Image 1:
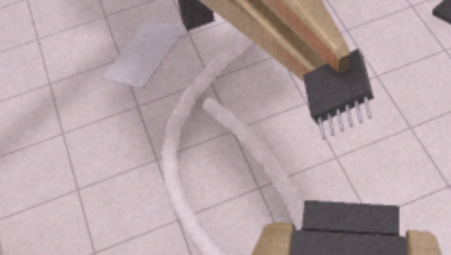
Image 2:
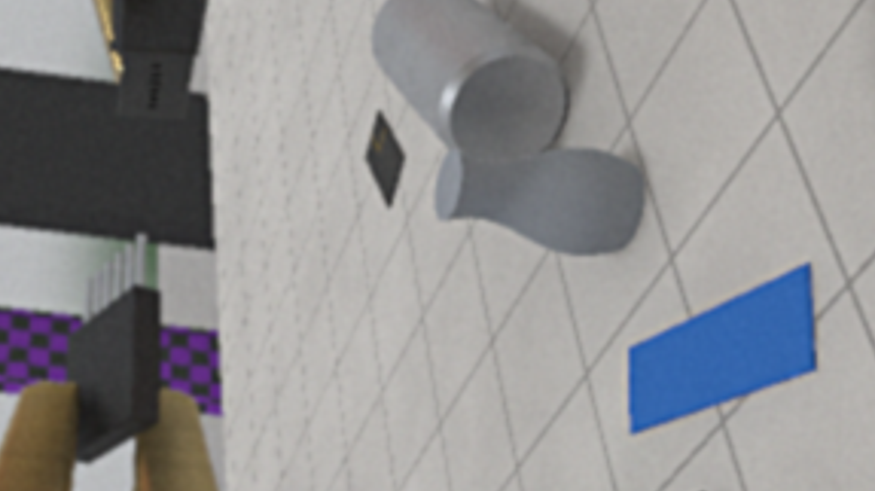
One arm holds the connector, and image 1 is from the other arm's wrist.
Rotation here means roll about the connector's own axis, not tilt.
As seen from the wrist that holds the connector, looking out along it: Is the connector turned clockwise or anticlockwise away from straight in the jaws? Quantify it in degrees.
clockwise, 26.8°

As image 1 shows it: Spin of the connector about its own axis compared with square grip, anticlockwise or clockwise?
anticlockwise

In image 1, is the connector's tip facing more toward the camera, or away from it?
toward

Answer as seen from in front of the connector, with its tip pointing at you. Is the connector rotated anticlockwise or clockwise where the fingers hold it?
anticlockwise
